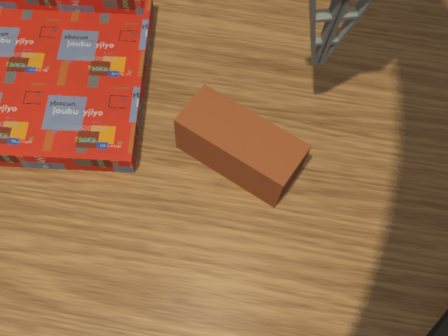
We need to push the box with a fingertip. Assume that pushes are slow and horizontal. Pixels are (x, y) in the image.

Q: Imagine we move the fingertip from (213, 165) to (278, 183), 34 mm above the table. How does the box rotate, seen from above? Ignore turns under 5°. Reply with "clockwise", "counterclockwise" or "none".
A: counterclockwise
